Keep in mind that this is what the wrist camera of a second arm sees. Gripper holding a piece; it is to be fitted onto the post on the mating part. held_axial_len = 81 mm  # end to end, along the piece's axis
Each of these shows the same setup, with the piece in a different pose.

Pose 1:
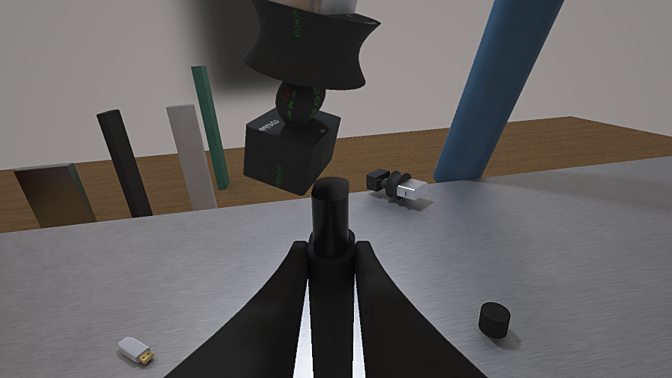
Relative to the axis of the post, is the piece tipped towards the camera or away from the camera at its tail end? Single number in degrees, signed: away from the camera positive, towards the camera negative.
-11
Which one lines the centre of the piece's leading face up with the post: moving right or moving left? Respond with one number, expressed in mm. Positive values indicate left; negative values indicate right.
-15
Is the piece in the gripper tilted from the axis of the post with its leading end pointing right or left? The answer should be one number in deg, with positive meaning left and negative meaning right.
12
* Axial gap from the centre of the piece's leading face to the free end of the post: 7 mm

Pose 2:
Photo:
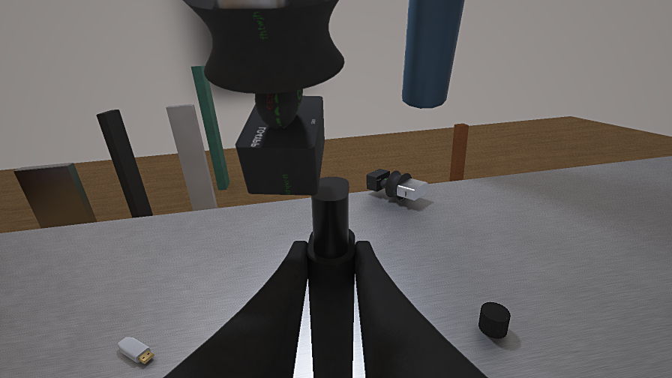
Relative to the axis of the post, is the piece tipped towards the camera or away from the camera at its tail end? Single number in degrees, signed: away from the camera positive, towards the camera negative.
-19
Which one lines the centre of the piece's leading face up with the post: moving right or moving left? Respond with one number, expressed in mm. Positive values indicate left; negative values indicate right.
-15
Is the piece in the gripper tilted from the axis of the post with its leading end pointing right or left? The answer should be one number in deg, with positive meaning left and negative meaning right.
-2
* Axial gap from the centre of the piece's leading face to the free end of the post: 10 mm
